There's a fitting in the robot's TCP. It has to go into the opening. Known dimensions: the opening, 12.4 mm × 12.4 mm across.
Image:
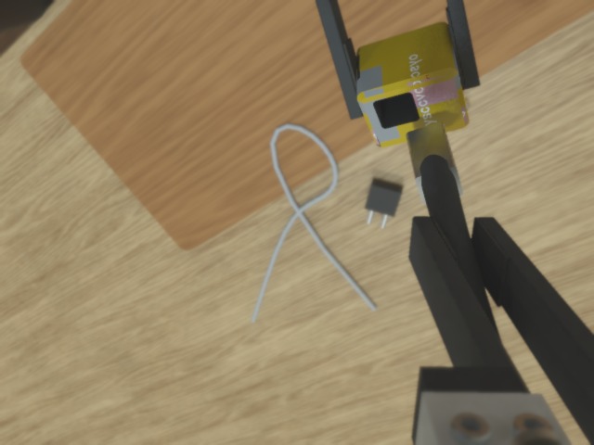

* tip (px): x=427, y=140
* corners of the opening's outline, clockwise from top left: x=371, y=101, x=411, y=91, x=420, y=120, x=382, y=129
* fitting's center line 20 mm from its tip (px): x=438, y=183
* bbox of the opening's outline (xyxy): [371, 91, 420, 129]
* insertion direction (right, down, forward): [0.06, -0.80, 0.60]
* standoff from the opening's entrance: 8.2 mm
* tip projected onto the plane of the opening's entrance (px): x=425, y=122
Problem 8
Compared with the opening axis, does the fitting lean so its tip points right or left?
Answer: left
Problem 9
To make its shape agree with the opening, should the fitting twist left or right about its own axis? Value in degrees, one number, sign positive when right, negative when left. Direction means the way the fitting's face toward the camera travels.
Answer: -1
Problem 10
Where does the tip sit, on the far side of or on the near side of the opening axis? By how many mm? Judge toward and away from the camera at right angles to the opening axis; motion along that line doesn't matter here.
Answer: far side, 6.4 mm
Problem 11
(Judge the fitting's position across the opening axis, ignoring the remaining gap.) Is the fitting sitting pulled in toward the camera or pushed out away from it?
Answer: Pushed out away from the camera, 6.4 mm.
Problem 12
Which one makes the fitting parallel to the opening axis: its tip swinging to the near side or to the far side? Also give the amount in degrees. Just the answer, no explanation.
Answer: near side, 6 deg
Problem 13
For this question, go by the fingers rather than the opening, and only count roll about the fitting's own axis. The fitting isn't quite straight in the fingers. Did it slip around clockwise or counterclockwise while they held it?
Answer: It slipped around counterclockwise, 23 degrees.
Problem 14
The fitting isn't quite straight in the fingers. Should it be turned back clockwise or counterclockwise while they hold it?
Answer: It should be turned back clockwise, 23 degrees.
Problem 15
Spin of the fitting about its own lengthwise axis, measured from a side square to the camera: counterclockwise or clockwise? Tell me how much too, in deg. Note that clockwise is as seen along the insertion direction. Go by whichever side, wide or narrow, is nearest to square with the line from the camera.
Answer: counterclockwise, 2 deg
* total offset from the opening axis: 10.7 mm
